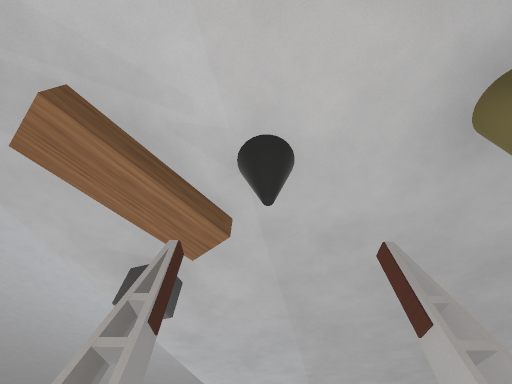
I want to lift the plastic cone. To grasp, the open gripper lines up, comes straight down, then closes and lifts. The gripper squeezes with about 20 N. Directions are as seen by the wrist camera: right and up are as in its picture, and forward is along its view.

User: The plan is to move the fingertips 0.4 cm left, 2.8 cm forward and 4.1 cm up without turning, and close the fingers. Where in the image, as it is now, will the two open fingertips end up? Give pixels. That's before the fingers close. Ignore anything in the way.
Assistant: [190, 163] and [345, 164]

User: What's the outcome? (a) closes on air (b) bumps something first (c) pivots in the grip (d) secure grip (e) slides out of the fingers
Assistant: e

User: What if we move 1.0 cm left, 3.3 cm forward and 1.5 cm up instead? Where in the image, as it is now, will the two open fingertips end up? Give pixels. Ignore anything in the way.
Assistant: [182, 208] and [331, 209]

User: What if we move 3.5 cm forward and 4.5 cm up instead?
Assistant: [201, 159] and [347, 160]
